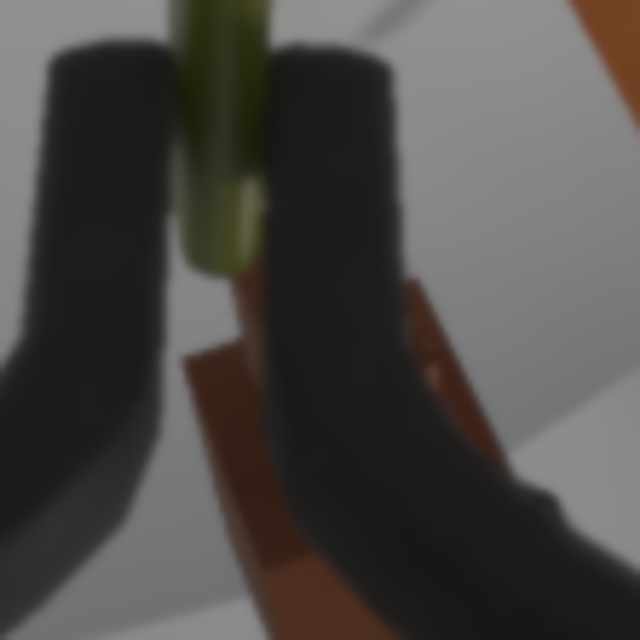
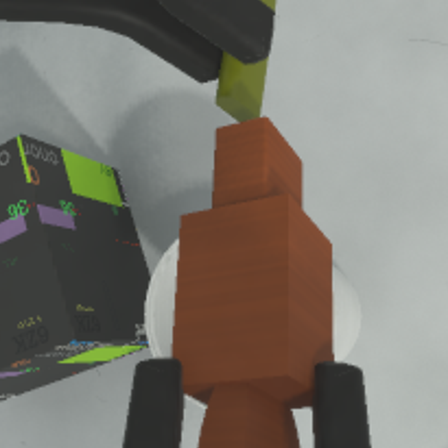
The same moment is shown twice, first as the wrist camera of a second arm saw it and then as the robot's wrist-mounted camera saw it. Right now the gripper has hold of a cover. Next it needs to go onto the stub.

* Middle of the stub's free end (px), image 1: (210, 204)
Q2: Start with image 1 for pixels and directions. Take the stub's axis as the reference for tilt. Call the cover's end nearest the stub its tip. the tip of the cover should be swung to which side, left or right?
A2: right
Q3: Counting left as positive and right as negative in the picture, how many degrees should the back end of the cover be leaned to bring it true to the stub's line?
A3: 8°
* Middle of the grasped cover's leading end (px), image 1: (322, 289)
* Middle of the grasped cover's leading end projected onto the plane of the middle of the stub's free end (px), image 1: (331, 208)
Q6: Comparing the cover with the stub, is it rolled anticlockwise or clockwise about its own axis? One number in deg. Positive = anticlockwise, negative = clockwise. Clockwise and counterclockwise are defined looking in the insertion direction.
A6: -9
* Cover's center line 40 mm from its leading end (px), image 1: (372, 595)
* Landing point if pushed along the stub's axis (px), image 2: (266, 100)
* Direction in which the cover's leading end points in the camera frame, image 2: [0.02, -0.88, 0.47]
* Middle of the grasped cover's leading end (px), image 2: (260, 144)
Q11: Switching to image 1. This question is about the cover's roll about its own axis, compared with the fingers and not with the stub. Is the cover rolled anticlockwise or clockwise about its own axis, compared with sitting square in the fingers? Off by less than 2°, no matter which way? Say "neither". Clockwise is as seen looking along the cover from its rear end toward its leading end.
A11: Anticlockwise
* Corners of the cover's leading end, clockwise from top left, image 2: (214, 127), (267, 114), (303, 161), (254, 171)
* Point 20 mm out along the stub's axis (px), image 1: (204, 396)
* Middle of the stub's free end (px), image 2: (237, 111)
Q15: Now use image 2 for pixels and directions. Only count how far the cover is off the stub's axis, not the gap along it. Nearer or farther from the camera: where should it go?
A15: farther
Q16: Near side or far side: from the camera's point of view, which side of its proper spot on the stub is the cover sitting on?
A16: Near side
